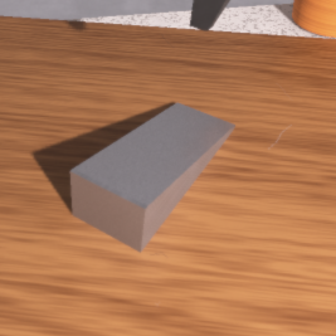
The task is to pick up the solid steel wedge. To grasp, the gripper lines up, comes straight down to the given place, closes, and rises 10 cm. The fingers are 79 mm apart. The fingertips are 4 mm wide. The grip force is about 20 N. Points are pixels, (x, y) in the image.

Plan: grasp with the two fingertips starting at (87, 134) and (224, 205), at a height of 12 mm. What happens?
It's held firmly, and lifts cleanly.
